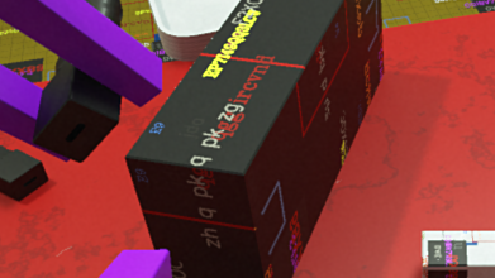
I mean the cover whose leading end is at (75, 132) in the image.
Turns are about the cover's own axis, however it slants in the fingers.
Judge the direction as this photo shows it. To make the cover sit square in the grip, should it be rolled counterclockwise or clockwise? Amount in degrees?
10° clockwise
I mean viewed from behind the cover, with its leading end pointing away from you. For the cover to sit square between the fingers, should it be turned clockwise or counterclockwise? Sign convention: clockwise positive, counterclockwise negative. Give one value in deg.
-10
